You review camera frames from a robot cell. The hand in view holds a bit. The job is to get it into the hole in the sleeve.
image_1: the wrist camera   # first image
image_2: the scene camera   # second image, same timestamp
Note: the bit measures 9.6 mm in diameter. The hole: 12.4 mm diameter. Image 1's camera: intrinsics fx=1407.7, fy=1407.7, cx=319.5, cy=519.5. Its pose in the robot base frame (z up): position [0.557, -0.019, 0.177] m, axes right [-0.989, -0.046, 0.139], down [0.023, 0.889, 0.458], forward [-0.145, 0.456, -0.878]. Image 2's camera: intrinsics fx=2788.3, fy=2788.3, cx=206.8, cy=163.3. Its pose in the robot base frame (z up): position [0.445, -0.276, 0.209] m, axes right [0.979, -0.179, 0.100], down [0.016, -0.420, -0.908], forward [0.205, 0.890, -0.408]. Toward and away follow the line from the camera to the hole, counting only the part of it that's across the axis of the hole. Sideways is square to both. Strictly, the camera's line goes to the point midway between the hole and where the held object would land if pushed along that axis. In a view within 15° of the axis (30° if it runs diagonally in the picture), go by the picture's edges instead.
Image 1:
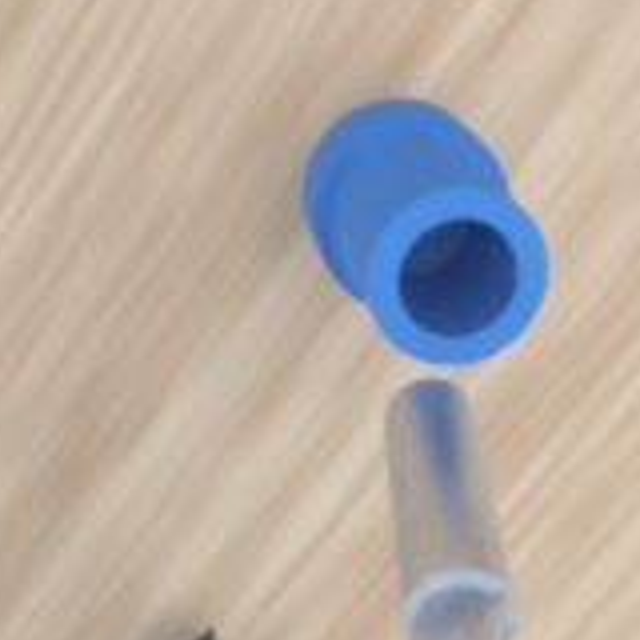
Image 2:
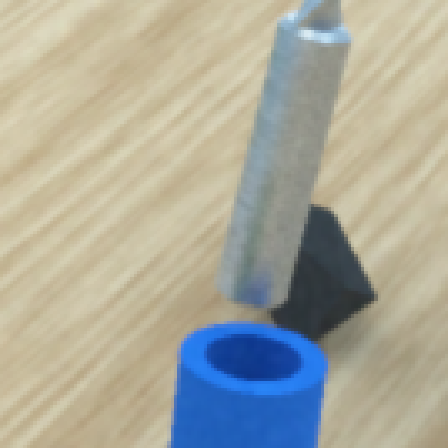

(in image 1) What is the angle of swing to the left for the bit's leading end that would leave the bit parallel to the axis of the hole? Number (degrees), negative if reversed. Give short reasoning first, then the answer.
Leading end at (429, 416)
30 mm back along its center line: (452, 572)
If it were straight, that would be at (502, 555)
The difference has a component of 50.8 px to the left
At about 11.79 px/mm, that's 50.8 / 11.79 = 4.3 mm
Its back end leans asin(4.3 / 30) = 8° that way, so its leading end points to the right
Answer: +8
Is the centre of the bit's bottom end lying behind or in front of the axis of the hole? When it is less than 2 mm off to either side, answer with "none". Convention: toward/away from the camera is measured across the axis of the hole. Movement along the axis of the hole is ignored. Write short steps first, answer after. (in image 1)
Image 1: leading end at (429, 416), hole at (458, 279)
Image 2: leading end at (248, 296), hole at (253, 357)
Let g be the gap along the axis, d the offset away from image 1's camera, and s the offset to the right in image 1
s ≈ -9.8 mm
In image 1 it looks 9.5 mm out along the axis: 0.38 g + 0.92 d + 0.08 s = 9.5
In image 2 it looks 7.7 mm out along the axis: 0.88 g + 0.31 d - 0.35 s = 7.7
Solving: g = 1.1 mm, d = 10.7 mm
Answer: behind
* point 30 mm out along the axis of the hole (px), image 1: (542, 393)
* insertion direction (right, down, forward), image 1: [-0.14, -0.46, 0.88]
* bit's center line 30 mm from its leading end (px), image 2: (302, 82)
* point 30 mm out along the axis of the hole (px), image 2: (280, 139)
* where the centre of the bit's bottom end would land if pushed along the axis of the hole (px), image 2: (247, 304)
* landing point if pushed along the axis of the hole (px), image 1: (426, 412)
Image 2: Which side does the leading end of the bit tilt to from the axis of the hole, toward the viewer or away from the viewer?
toward
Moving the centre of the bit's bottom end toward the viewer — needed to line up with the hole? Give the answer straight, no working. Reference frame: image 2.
yes
